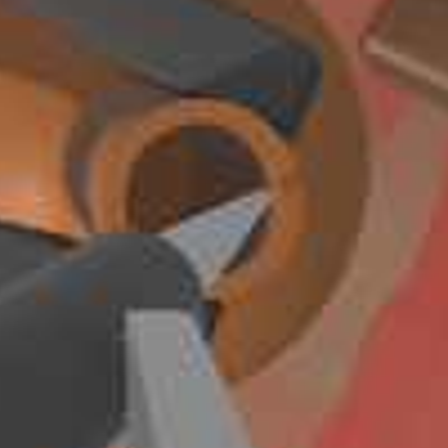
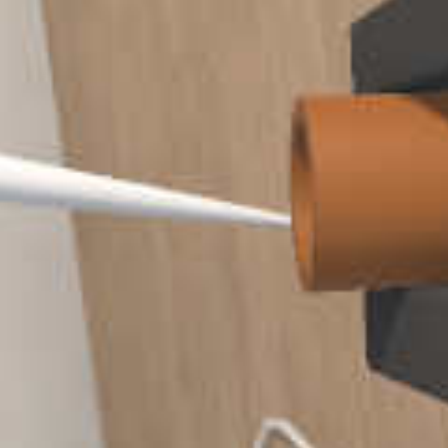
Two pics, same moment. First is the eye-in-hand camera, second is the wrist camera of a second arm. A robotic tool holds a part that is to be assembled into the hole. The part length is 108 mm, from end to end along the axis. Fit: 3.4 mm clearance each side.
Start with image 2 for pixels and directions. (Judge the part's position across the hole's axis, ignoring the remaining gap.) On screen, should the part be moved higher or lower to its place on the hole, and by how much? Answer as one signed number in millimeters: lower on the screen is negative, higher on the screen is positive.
+2.5 mm
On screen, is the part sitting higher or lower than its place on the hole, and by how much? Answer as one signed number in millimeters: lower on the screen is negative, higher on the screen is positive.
-2.5 mm
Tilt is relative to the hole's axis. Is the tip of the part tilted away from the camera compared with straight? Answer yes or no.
yes
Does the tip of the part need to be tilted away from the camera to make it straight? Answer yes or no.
no
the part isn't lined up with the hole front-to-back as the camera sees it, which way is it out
back, away from the camera
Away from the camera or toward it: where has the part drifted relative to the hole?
Away from it
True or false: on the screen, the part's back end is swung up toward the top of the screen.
True
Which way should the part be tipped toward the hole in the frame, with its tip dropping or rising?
rising
